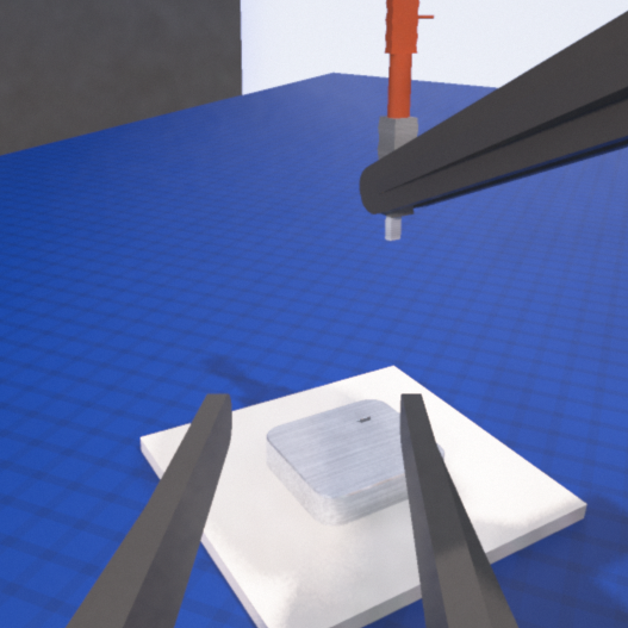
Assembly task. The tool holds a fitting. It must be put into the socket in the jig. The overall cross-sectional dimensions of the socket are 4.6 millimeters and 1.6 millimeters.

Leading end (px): (393, 239)
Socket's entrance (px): (364, 419)
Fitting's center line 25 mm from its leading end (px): (397, 131)
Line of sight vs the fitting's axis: 74°
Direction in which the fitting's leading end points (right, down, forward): [-0.01, 0.91, 0.41]
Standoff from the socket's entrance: 54.7 mm
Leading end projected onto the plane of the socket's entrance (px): (379, 430)

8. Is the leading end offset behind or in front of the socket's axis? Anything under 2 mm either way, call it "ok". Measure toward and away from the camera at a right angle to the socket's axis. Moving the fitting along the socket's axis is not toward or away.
In front

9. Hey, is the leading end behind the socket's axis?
No

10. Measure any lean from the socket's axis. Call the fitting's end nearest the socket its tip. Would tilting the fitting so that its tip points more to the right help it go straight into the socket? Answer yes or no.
no

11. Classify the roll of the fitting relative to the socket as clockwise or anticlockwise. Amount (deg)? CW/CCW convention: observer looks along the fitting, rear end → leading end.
Unclear from this view: somewhere between 25° clockwise and 7° anticlockwise. A closer look or another angle would help.
